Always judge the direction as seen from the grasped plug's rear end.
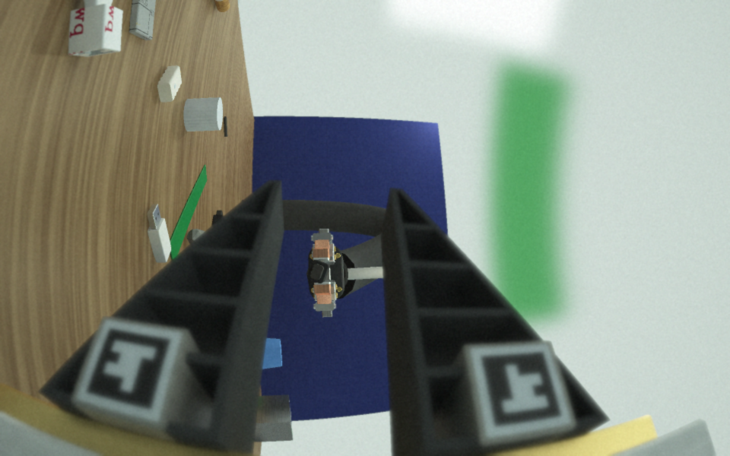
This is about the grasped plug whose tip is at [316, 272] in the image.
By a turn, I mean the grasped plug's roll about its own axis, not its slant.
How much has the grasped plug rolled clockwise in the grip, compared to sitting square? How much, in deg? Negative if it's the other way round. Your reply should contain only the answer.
-23
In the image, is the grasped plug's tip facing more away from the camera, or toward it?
toward
